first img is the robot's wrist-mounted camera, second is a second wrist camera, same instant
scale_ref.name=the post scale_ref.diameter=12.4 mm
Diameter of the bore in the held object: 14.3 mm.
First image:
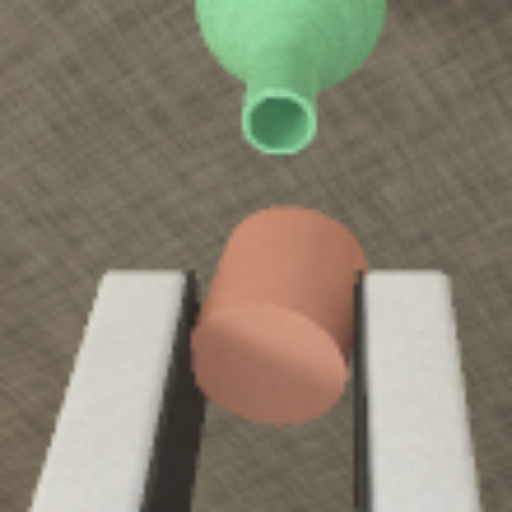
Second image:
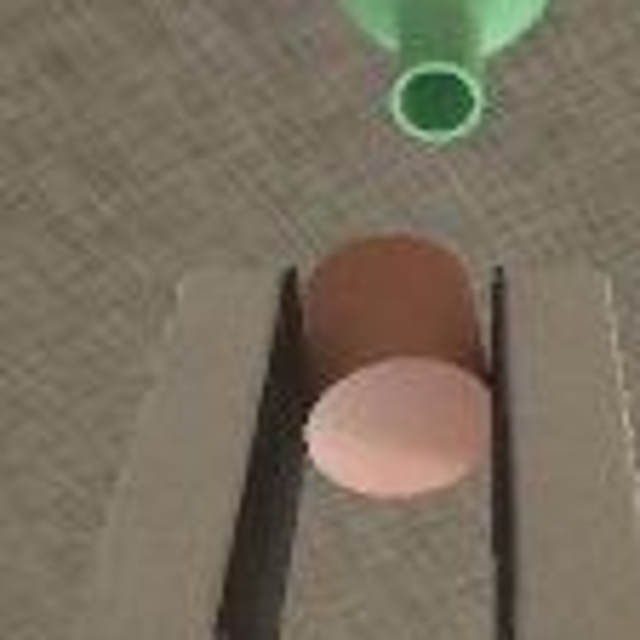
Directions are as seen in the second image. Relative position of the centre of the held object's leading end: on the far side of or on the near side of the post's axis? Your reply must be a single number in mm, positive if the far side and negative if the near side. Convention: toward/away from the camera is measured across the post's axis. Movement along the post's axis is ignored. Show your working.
The second image: leading end at (386, 300), post at (436, 102)
The first image: leading end at (296, 264), post at (278, 123)
Let g be the gap along the axis, d the offset away from the second image's camera, and s the offset to the right in the second image
s ≈ -4.3 mm
In the second image it looks 22.1 mm out along the axis: 0.52 g + 0.86 d + 0.02 s = 22.1
In the first image it looks 18.1 mm out along the axis: 0.5 g - 0.87 d + 0.03 s = 18.1
Solving: g = 39.6 mm, d = 1.8 mm
Answer: 1.8

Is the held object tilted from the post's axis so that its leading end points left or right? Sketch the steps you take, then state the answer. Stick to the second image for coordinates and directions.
Leading end at (386, 300)
10 mm back along its center line: (394, 362)
If it were straight, that would be at (380, 363)
The difference has a component of 14.1 px right
At about 9.72 px/mm, that's 14.1 / 9.72 = 1.5 mm
Its rear end leans asin(1.5 / 10) = 9° that way, so its leading end points left
Answer: left

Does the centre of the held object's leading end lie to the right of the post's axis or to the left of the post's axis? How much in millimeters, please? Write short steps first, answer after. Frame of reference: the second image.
Leading end at (386, 300), post at (436, 102)
Gap along the axis ≈ 39.8 mm
Pushed straight on, it lands at (403, 112)
Its miss has a component of 31.5 px left
Scale that way ≈ 7.38 px/mm
Offset = 31.5 / 7.38 = 4.3 mm
Answer: left, 4.3 mm

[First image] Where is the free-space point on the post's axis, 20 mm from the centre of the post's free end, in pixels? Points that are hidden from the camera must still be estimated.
(271, 190)

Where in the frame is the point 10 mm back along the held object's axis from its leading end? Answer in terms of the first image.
(281, 313)

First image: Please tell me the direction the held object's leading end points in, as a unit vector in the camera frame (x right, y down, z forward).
[0.15, -0.55, 0.82]

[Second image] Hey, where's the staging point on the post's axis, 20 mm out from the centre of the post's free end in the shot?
(431, 186)

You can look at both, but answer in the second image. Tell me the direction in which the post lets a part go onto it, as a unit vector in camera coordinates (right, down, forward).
[0.00, -0.57, 0.82]

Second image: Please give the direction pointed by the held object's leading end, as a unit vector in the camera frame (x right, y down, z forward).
[-0.14, -0.56, 0.81]

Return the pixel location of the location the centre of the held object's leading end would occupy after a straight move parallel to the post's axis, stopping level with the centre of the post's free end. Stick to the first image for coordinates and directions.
(305, 115)

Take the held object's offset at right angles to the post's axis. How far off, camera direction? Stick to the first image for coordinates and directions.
2.0 mm too close to the camera.

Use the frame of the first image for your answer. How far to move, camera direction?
2.0 mm away from the camera.
